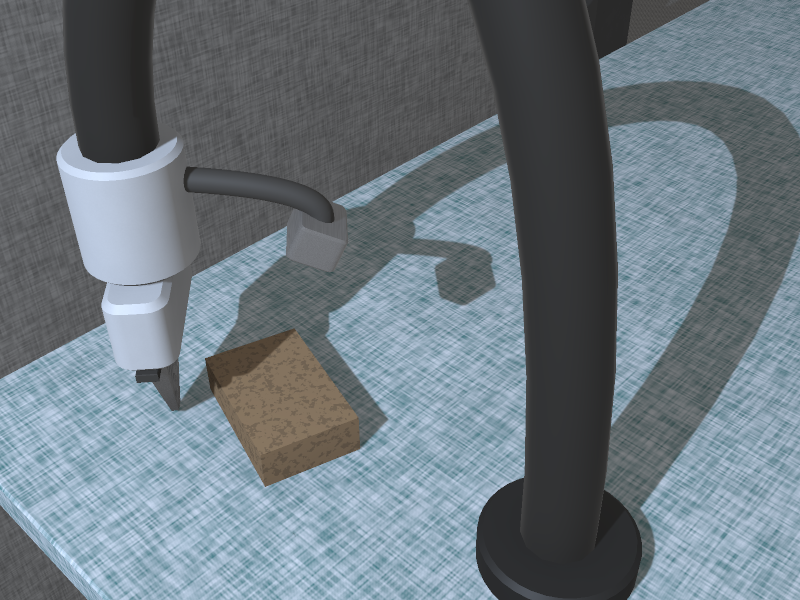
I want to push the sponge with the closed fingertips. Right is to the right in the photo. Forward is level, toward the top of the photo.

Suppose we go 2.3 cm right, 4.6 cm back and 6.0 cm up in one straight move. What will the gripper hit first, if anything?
Nothing
